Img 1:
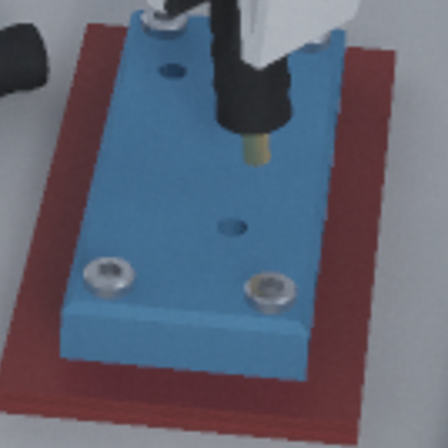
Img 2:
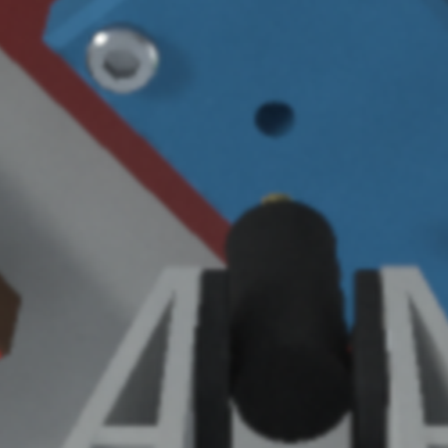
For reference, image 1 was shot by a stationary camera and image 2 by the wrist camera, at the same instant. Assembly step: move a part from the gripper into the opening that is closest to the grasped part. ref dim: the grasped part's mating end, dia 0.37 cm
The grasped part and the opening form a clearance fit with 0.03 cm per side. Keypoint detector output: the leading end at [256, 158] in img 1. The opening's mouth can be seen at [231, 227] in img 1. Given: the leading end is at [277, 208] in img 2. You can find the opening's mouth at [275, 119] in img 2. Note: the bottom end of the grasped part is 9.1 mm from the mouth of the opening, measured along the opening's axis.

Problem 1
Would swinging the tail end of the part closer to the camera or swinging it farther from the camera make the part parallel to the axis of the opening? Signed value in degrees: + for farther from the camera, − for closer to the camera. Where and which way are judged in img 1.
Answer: +2
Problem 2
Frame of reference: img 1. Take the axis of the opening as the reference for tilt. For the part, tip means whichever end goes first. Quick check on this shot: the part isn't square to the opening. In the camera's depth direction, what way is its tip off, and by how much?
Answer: Away from the camera, 2°
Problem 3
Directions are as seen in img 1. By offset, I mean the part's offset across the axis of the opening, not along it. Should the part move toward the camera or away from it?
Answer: toward
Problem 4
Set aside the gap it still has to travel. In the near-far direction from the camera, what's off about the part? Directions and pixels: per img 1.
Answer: It's too far from the camera.
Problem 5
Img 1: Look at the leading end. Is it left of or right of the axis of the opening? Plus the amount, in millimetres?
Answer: right, 2.8 mm
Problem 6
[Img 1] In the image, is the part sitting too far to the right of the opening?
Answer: Yes
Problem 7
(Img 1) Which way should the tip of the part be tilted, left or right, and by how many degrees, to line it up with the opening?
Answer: Left, 6 degrees
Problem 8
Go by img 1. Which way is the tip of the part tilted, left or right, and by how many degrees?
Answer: Right, 6 degrees
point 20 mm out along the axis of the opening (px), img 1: [238, 103]
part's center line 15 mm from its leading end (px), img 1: [250, 67]
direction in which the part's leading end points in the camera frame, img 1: [0.04, 0.79, 0.61]
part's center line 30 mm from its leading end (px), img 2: [293, 392]
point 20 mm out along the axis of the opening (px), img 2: [274, 237]
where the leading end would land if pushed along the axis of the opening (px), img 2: [277, 156]
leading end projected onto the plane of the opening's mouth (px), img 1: [253, 213]
